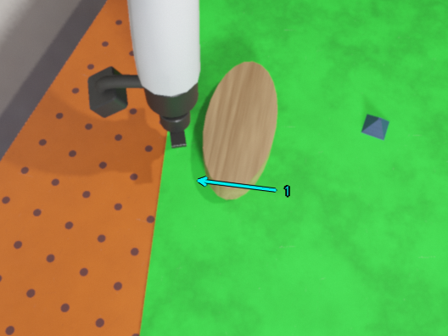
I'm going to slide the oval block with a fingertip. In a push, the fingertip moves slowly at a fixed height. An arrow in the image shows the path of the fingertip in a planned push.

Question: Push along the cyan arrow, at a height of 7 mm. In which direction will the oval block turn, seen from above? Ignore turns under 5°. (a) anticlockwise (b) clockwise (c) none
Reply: b

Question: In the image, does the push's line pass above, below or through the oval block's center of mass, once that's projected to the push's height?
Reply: Below it

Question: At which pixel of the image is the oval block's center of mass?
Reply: (240, 127)

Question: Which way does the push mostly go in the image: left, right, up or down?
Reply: left
